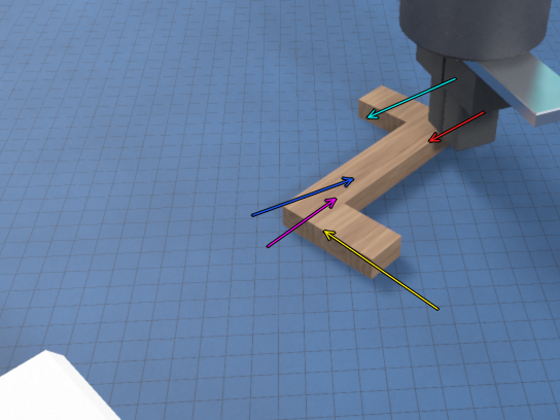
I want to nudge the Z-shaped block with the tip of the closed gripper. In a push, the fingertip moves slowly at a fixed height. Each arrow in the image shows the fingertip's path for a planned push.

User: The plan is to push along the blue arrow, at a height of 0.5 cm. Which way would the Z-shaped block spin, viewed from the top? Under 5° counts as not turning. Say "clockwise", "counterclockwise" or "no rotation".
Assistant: counterclockwise
